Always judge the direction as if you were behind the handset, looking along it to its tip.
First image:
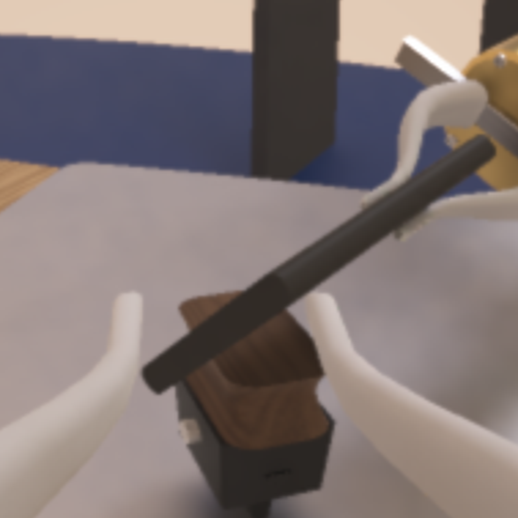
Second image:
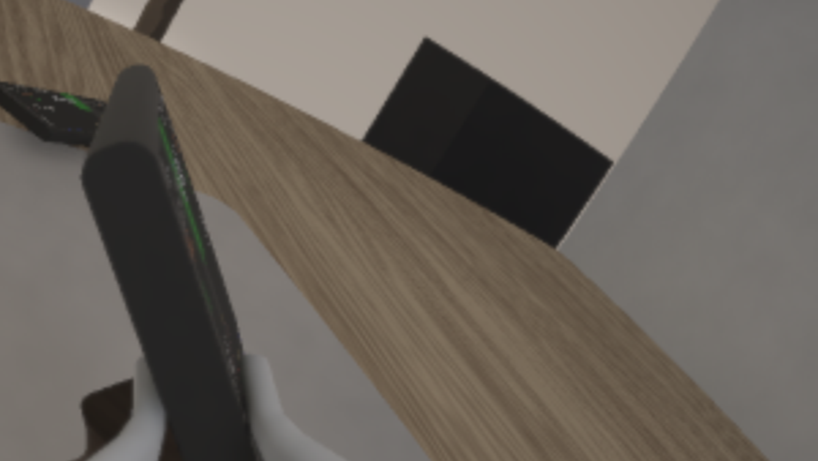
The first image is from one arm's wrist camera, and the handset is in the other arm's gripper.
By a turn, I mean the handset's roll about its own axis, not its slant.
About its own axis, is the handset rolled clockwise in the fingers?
no
